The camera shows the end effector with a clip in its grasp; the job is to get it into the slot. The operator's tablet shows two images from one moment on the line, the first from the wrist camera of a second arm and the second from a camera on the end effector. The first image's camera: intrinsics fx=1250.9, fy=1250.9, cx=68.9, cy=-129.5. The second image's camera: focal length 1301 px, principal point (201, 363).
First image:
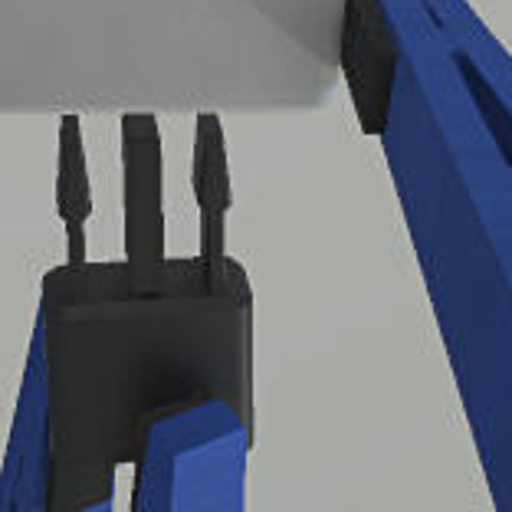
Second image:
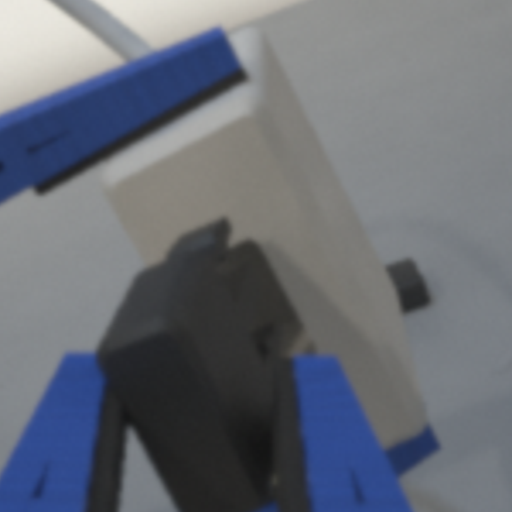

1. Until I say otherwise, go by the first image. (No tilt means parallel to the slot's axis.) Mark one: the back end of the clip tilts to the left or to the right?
right
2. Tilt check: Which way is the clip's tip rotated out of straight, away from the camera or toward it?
The tip is rotated 5° away from the camera.
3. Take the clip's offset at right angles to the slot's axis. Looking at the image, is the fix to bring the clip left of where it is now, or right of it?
The fix is to bring it left.
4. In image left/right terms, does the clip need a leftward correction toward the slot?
Yes
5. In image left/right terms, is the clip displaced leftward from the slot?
No
